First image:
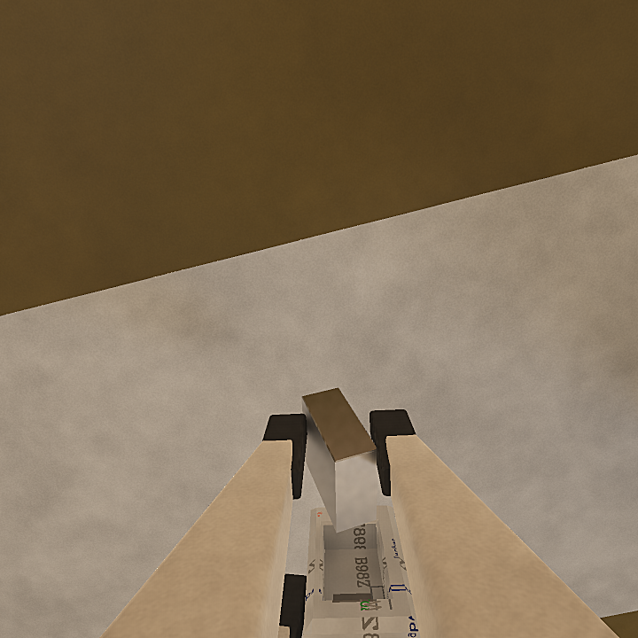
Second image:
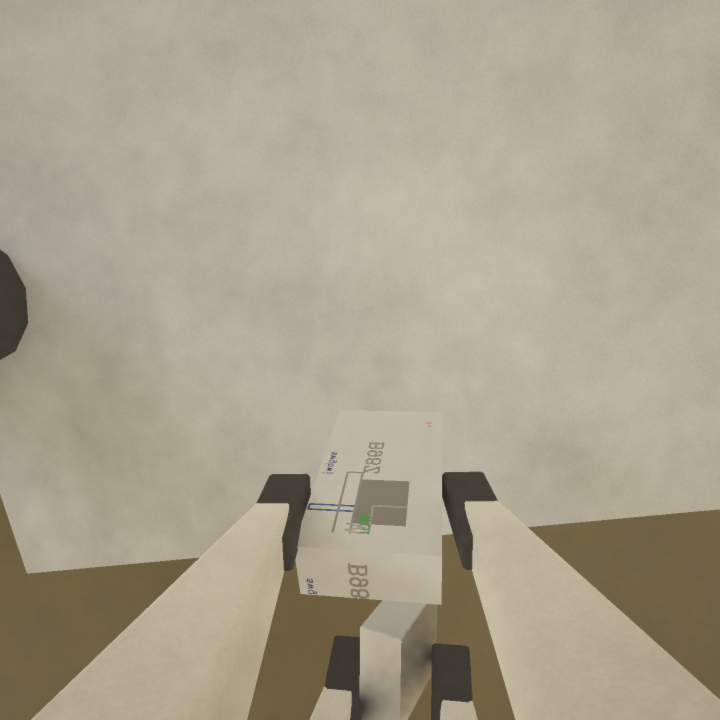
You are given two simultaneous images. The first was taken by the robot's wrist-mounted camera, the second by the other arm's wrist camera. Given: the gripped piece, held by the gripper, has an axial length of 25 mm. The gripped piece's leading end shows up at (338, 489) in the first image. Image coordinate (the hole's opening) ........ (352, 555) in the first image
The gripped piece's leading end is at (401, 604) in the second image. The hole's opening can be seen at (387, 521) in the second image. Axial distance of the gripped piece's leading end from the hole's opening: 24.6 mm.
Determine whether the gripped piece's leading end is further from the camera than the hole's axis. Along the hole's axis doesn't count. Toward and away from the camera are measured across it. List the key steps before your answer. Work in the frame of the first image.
The first image: leading end at (338, 489), hole at (352, 555)
The second image: leading end at (401, 604), hole at (387, 521)
Let g be the gap along the axis, d the offset away from the first image's camera, and s the offset to the right in the first image
s ≈ -3.4 mm
In the first image it looks 16.8 mm out along the axis: 0.8 g + 0.61 d + 0.01 s = 16.8
In the second image it looks 21.4 mm out along the axis: 0.73 g - 0.68 d - 0.08 s = 21.4
Solving: g = 24.6 mm, d = -4.7 mm
Answer: No
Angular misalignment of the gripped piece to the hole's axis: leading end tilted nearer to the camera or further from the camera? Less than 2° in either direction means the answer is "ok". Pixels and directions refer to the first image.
Further
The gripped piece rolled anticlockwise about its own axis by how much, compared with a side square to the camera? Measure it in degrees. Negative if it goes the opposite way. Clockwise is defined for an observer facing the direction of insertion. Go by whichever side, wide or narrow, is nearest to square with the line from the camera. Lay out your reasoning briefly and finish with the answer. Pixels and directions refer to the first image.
Across its leading end, its midline runs from (319, 494) to (356, 483)
Square to the camera, that would run from (318, 489) to (358, 489)
So it's rolled about 20° anticlockwise
Answer: 20
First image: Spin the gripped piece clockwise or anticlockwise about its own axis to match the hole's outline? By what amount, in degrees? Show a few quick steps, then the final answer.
Across its leading end, its midline runs from (319, 494) to (356, 483)
Matched to the hole, that would run from (318, 489) to (357, 488)
So it's rolled about 19° anticlockwise
Answer: Clockwise, 19°
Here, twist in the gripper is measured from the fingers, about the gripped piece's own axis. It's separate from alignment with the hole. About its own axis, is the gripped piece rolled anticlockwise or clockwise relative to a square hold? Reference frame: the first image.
Anticlockwise
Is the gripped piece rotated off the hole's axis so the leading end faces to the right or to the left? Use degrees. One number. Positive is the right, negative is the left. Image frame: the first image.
-1
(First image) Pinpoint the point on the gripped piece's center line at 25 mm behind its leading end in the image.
(337, 421)
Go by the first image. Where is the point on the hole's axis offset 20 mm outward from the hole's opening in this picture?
(350, 494)
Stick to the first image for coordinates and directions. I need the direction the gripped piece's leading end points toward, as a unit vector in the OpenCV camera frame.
[0.03, 0.88, 0.48]
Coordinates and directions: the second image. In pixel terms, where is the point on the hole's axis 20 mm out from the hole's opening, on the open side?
(389, 578)
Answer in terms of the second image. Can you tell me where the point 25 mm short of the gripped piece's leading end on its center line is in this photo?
(400, 690)
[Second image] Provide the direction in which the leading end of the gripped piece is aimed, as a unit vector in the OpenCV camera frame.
[0.01, -0.99, -0.12]
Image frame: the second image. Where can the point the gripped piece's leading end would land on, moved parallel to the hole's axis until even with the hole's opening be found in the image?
(399, 535)
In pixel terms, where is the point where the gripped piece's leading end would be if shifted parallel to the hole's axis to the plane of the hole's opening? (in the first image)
(341, 565)
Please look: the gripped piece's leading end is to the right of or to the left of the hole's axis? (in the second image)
Right
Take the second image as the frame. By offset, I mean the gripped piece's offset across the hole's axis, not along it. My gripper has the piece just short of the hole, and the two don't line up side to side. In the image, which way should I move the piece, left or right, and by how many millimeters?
Left, 2.9 mm
